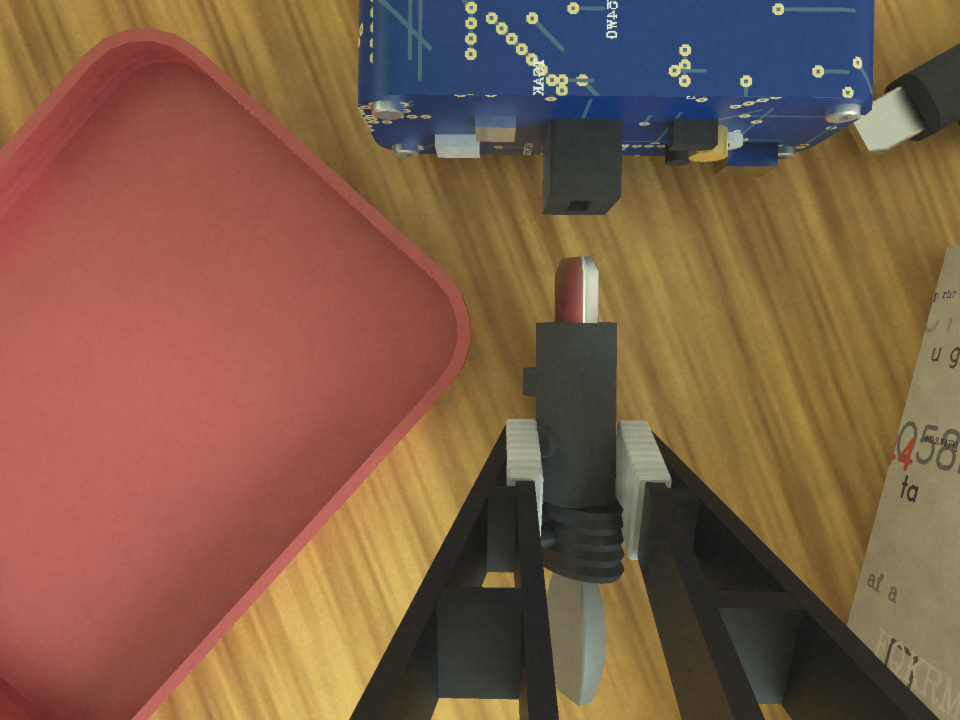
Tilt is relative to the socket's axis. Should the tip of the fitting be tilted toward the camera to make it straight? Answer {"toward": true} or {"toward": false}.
{"toward": false}
